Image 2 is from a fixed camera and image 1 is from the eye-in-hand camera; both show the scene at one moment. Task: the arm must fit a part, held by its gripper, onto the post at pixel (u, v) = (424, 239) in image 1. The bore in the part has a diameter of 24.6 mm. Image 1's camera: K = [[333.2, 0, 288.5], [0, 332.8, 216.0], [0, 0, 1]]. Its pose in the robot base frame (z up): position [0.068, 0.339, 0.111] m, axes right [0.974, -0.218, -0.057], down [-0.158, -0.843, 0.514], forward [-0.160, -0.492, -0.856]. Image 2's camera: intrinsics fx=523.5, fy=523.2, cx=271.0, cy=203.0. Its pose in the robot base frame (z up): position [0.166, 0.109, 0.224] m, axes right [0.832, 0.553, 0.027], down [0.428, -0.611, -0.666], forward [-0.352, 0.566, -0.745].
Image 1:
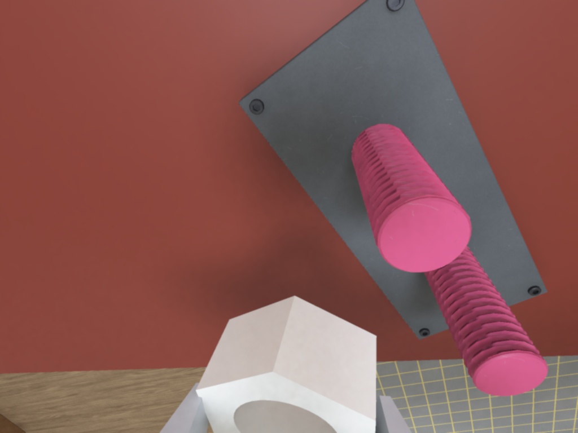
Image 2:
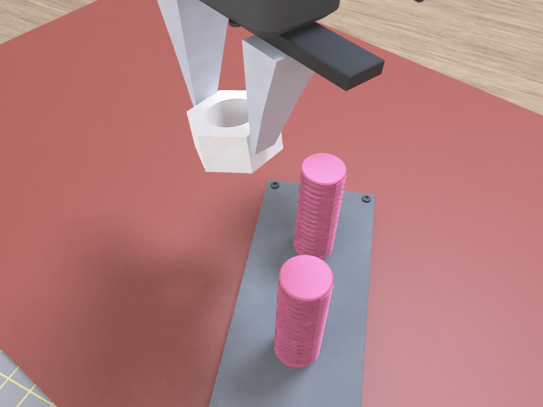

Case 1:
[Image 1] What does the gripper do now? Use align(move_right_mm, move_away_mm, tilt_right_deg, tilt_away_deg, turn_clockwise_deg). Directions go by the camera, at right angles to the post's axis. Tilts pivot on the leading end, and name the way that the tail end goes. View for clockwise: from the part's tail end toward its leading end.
align(36.3, -23.2, 10, 1, 0)
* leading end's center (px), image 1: (302, 354)
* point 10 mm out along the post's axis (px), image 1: (437, 264)
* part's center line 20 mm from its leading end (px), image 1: (285, 430)
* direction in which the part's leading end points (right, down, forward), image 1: [0.22, -0.52, 0.82]
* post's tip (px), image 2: (324, 167)
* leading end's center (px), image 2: (238, 147)
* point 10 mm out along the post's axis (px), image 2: (326, 153)
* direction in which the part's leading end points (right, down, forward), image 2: [0.10, 0.74, 0.67]
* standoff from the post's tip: 12.3 mm
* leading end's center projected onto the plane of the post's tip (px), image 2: (238, 166)
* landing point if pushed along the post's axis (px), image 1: (303, 319)
